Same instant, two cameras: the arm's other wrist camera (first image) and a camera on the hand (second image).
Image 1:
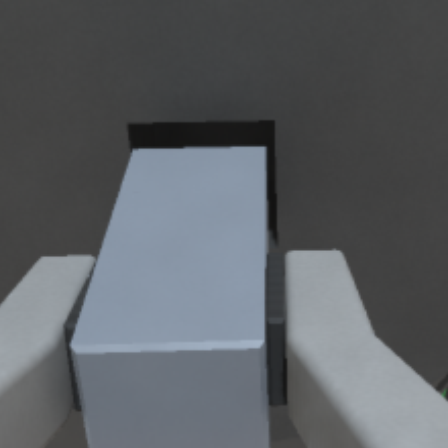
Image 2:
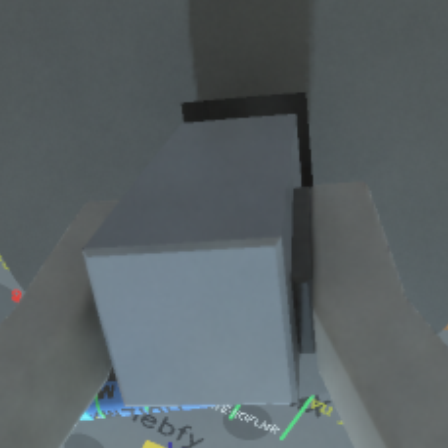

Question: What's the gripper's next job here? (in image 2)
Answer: It's lined up and straight, so slide it straight in.
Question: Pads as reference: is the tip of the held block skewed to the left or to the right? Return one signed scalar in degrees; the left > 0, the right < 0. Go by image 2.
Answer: 0
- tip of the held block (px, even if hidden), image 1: (204, 205)
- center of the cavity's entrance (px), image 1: (205, 188)
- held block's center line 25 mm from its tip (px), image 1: (194, 280)
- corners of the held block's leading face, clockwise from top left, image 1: (138, 151), (261, 148), (265, 255), (150, 258)
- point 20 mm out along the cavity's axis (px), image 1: (197, 242)
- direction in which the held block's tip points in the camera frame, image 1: [-0.04, -0.53, 0.85]
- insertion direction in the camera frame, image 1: [-0.03, -0.53, 0.85]
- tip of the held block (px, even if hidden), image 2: (244, 172)
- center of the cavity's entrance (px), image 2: (249, 157)
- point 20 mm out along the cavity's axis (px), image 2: (238, 191)
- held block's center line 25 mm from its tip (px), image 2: (228, 222)
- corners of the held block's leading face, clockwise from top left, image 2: (186, 125), (292, 116), (301, 217), (200, 223)
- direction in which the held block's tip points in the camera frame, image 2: [0.02, -0.40, 0.92]
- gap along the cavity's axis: 7.8 mm
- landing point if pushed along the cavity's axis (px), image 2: (248, 160)
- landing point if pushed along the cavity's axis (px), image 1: (206, 185)
